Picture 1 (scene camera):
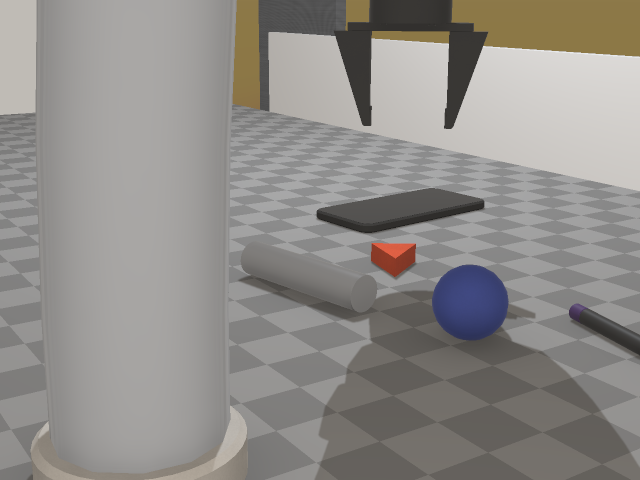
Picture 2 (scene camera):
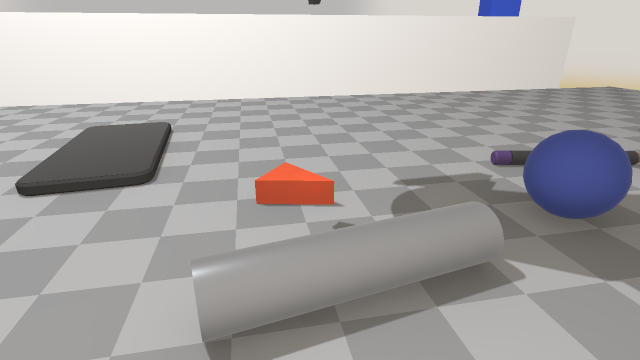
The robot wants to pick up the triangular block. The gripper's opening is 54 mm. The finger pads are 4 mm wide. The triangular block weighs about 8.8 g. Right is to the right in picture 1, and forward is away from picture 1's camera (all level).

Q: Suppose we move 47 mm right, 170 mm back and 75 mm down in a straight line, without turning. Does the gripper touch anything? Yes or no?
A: Yes
